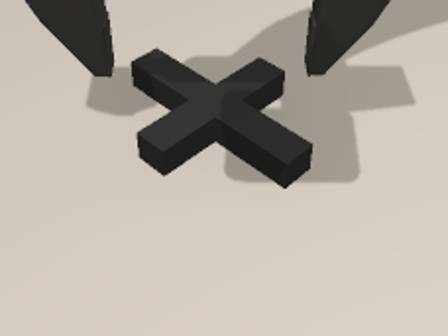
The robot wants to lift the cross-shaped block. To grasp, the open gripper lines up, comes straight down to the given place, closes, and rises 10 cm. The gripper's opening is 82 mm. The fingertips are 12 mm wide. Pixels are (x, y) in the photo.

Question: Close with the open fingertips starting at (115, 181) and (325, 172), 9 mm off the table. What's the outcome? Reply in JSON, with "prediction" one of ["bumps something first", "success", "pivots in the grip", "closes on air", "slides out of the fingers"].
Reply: {"prediction": "slides out of the fingers"}
